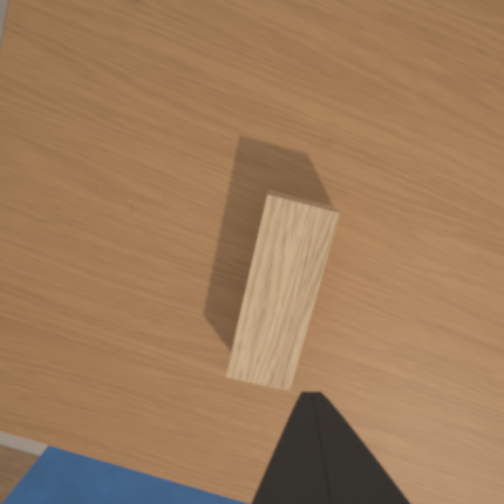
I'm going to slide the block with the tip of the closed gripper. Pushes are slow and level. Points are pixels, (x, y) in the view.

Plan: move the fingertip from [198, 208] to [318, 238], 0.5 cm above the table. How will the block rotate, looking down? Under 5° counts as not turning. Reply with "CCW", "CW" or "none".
CW
